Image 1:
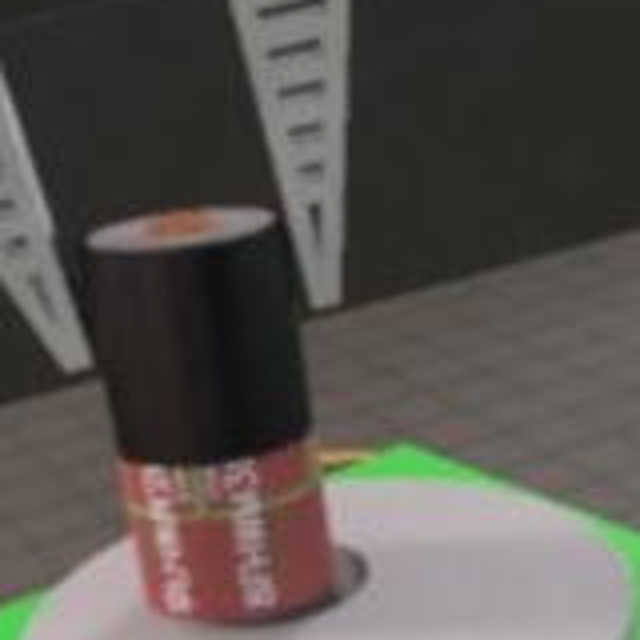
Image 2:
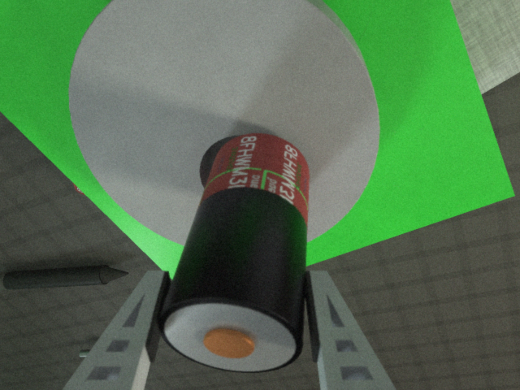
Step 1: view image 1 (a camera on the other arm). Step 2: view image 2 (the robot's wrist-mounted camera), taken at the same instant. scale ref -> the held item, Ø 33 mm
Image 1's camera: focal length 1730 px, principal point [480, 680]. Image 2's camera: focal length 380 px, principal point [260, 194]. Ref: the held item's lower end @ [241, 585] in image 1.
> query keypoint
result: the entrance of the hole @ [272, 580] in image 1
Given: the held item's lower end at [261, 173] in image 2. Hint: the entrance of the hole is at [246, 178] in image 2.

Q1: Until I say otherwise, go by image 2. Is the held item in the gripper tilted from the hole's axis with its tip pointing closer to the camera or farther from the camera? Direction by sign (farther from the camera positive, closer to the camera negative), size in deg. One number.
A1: -5
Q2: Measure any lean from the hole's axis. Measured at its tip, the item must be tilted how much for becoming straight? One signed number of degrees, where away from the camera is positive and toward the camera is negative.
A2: +5°
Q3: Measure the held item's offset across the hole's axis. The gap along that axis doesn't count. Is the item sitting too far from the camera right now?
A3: No
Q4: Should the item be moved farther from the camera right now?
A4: Yes
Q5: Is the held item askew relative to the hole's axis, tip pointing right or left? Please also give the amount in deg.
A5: 2° left
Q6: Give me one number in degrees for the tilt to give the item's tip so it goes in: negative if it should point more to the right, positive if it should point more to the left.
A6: -2°
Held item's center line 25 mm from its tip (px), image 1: [217, 446]
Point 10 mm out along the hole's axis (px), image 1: [264, 528]
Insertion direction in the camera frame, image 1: [0.08, 0.86, 0.51]
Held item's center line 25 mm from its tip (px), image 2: [251, 225]
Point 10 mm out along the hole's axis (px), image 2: [241, 194]
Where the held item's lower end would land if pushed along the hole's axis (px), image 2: [261, 171]
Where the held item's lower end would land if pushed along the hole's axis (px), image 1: [242, 593]
